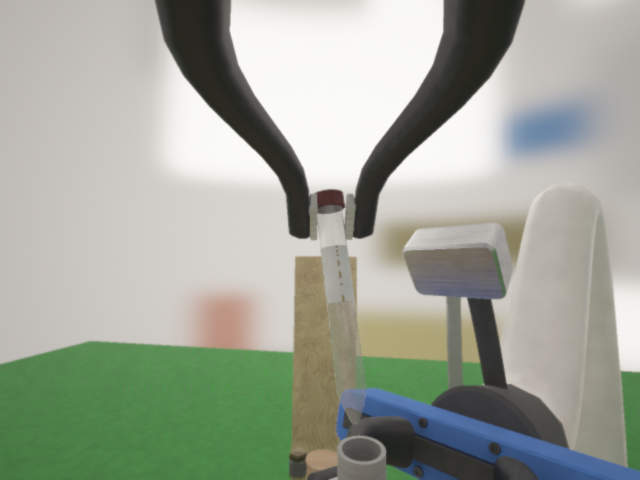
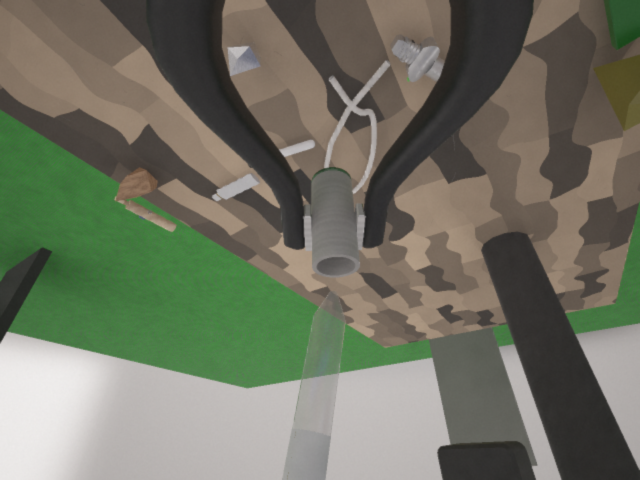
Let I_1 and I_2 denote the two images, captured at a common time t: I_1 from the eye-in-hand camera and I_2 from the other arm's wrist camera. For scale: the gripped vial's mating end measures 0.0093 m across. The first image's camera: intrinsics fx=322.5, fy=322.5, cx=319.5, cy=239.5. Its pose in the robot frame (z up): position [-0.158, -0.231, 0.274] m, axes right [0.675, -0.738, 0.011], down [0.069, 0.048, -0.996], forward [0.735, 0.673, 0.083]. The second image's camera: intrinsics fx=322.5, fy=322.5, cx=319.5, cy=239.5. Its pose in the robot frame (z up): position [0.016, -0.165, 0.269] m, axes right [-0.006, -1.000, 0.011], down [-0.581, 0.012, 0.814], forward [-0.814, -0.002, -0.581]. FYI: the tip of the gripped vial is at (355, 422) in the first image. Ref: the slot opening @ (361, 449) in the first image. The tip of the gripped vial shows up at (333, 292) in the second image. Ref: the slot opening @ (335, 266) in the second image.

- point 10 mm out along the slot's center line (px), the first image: (360, 416)
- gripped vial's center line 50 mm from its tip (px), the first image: (335, 264)
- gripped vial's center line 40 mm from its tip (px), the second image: (308, 447)
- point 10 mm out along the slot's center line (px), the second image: (337, 296)
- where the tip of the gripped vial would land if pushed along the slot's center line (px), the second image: (332, 268)
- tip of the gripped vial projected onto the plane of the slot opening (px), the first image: (355, 449)

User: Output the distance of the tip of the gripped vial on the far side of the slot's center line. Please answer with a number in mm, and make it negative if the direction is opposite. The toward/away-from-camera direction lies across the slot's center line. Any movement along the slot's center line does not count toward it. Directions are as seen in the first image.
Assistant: -0.6

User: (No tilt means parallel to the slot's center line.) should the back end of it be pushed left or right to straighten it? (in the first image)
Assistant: right

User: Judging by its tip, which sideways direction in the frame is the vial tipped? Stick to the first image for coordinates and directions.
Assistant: Right

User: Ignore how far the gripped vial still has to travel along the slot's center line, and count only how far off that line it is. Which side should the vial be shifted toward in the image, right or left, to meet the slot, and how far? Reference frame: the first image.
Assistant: Right, 1.7 mm

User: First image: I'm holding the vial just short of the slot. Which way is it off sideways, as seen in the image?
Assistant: Left.

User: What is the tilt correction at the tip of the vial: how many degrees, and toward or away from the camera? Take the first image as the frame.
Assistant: 9° away from the camera

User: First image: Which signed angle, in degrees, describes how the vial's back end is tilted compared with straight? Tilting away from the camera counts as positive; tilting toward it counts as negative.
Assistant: +9°
